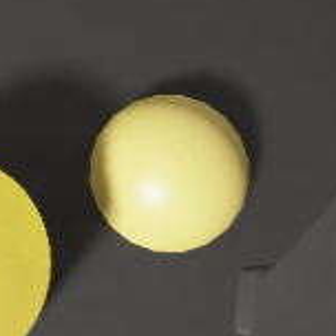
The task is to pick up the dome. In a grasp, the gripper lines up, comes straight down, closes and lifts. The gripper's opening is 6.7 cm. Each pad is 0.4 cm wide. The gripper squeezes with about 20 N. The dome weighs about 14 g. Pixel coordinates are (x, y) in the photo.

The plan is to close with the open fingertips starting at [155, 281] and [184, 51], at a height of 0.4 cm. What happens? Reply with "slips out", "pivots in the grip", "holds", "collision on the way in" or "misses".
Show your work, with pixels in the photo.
Way in: clear.
The fingers overlap it by 1.8 cm from their tips.
Width at the pads: 4.3 cm
Once gripped, the pads press on it about 15° from head-on.
Weight: about 14 g
Center of mass: [173, 167], 0.0 cm horizontally from the middle of where it's gripped
The pads can hold that.
Answer: holds
